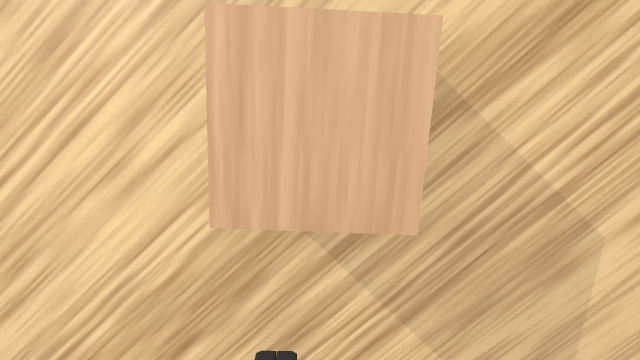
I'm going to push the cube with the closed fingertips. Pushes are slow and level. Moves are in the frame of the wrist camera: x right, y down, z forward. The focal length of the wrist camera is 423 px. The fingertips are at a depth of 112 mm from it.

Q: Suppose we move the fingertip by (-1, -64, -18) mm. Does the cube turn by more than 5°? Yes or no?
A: Yes

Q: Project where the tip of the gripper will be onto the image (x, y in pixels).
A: (262, 100)

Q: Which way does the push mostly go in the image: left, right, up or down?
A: up

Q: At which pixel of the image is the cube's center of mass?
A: (317, 114)

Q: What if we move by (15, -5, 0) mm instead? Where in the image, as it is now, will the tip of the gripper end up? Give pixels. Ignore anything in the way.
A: (331, 338)

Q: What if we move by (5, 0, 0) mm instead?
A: (296, 356)
